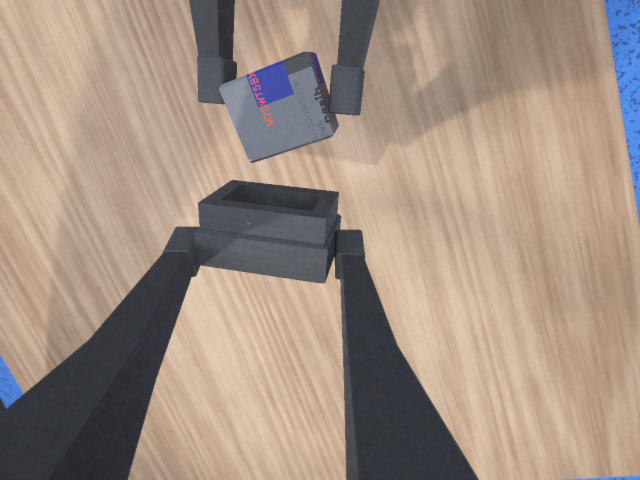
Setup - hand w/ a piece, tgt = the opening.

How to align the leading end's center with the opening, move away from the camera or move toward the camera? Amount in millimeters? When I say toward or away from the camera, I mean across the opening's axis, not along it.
Toward, 6 mm

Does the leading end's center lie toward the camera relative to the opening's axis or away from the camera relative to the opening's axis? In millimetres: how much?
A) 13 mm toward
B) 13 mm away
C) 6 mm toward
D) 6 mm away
D

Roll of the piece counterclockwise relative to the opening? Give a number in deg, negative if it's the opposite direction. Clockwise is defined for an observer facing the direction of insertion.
2.1

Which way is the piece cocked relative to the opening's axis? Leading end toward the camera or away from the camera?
Toward

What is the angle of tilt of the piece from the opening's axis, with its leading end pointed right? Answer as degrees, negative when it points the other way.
22.2

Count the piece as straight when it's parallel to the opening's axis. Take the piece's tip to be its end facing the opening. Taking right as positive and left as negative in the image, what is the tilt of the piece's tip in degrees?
22.2°

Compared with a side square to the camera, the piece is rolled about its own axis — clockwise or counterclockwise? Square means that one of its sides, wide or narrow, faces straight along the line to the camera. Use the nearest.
Clockwise
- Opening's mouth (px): (273, 196)
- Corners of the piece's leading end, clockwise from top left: (253, 163), (265, 153), (337, 129), (332, 136)
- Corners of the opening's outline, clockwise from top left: (220, 199), (240, 184), (322, 194), (312, 210)
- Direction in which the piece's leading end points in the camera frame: [0.33, 0.87, 0.36]
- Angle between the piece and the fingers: 24.0°
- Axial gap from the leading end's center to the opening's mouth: 18 mm
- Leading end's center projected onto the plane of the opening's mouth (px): (294, 192)
